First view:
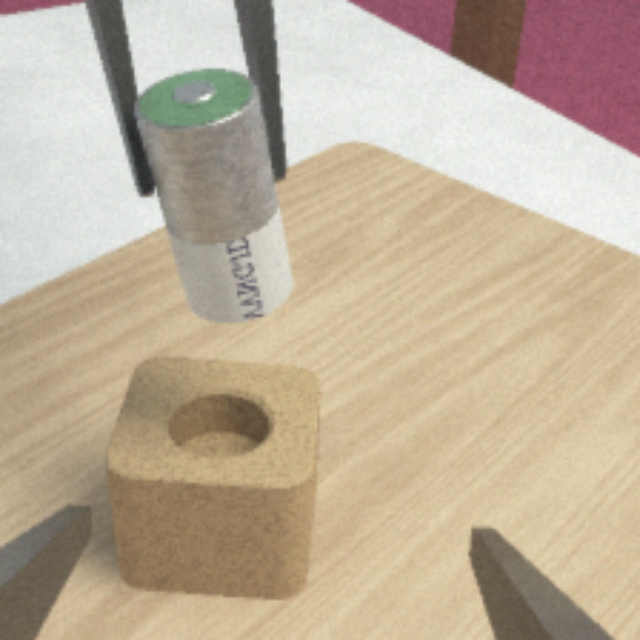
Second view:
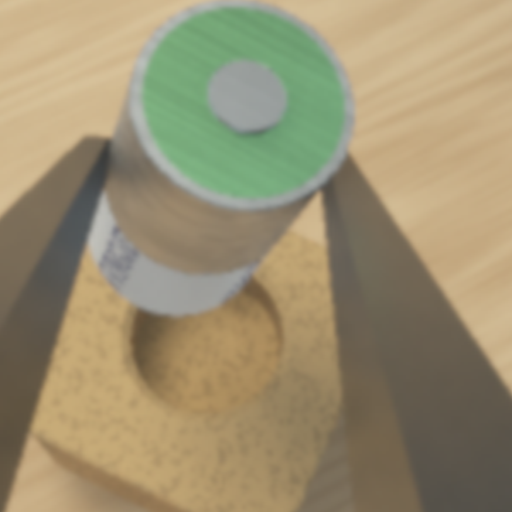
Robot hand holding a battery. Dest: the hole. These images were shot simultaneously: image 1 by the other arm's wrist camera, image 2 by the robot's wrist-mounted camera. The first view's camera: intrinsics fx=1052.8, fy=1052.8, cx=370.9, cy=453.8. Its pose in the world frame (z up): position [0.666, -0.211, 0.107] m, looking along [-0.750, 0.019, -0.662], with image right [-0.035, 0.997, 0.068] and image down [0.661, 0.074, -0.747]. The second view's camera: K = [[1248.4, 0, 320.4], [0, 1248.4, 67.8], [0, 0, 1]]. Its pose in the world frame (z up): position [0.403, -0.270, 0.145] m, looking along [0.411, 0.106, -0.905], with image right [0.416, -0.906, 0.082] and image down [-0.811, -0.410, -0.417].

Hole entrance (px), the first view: (218,421)
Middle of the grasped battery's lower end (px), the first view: (239,290)
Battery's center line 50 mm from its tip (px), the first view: (195,96)
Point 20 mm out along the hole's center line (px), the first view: (216,361)
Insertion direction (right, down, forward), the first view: [-0.07, 0.75, 0.66]
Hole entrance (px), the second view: (207,333)
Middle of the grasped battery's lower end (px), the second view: (175,228)
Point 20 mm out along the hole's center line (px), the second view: (207,306)
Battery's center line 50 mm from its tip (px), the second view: (245,99)
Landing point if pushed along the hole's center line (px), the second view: (181,302)
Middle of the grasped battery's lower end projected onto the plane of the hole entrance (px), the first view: (242,430)
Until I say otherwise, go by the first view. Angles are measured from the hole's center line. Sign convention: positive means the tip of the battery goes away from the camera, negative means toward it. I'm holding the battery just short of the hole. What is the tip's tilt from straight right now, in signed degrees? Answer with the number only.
2.9
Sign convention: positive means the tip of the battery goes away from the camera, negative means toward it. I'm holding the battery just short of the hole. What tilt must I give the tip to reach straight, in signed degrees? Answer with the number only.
-2.9
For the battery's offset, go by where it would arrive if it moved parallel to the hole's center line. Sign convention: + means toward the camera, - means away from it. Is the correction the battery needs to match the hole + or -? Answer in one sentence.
The correction is -.
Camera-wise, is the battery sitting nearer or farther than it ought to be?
nearer
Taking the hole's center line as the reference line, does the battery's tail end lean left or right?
Left
